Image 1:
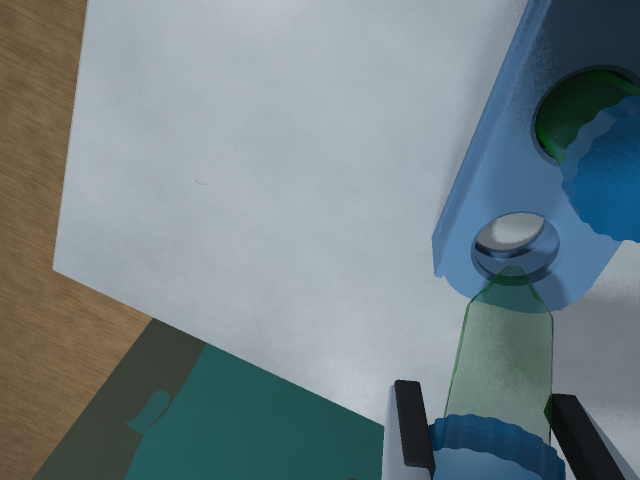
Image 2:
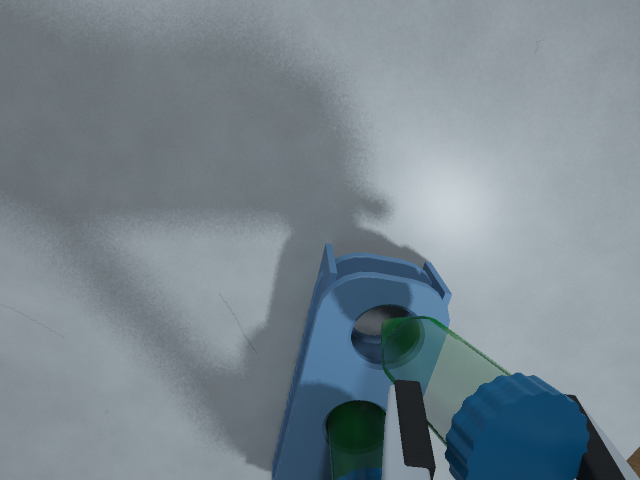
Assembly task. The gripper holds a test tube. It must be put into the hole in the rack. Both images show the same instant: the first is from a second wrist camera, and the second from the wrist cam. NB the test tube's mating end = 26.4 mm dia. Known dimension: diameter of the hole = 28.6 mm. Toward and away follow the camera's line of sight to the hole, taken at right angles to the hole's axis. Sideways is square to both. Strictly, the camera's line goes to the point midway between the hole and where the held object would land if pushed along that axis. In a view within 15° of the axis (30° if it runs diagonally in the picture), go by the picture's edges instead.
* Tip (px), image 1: (513, 271)
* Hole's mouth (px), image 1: (517, 250)
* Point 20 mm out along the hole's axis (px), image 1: (529, 283)
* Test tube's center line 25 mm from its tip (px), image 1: (507, 322)
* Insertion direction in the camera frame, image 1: [0.19, -0.51, 0.84]
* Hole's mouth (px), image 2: (386, 338)
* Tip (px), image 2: (388, 326)
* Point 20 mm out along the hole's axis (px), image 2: (396, 369)
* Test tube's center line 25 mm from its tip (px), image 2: (418, 353)
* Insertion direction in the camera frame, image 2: [-0.03, -0.37, 0.93]
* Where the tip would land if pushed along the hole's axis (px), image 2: (387, 322)
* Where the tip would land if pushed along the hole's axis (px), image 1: (512, 267)
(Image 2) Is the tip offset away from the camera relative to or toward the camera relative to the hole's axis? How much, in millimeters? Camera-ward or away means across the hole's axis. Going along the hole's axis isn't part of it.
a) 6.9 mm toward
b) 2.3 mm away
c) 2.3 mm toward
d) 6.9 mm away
a
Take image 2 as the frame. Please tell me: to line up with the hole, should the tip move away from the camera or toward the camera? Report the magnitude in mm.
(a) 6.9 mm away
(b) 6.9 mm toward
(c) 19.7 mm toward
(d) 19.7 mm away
a
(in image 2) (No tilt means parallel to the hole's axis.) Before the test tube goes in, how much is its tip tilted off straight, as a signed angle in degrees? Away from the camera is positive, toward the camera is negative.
+5.1°
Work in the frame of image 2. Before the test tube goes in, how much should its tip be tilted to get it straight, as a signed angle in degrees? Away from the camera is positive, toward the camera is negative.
-5.1°
